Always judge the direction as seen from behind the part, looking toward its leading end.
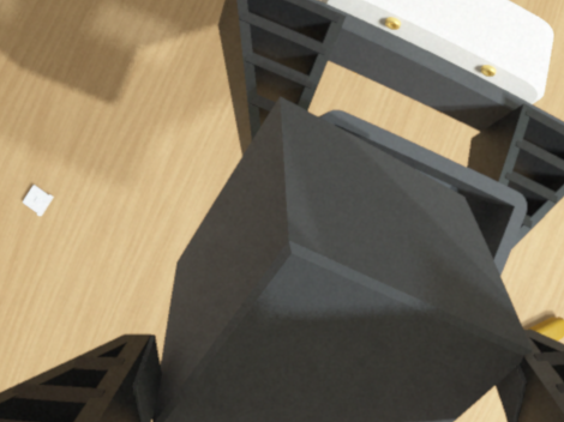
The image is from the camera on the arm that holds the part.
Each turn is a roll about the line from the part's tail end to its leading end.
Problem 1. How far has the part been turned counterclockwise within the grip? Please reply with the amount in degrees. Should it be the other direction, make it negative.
-33
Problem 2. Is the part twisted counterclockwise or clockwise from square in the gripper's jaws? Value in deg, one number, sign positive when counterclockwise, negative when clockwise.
-33
